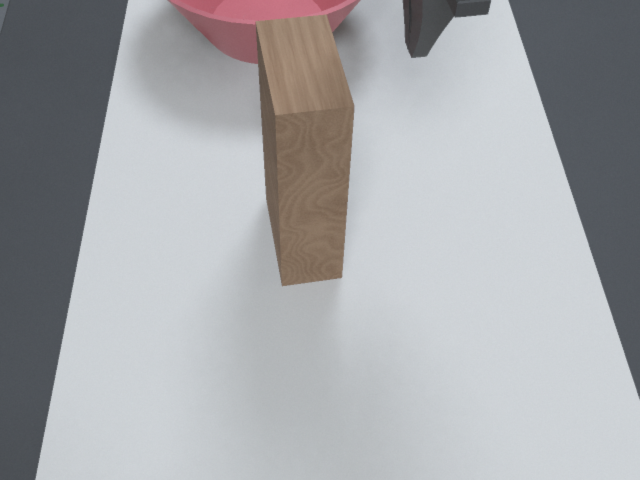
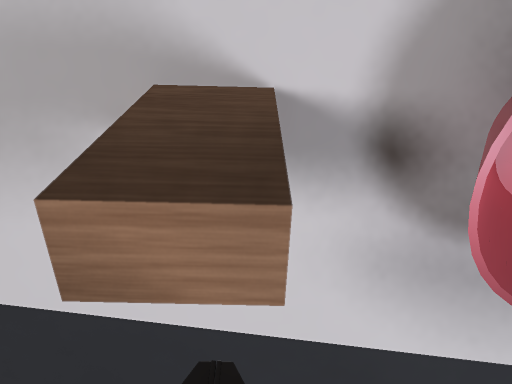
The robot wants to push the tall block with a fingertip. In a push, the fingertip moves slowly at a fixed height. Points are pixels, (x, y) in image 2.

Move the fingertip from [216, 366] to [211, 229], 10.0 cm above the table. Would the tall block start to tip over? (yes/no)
yes
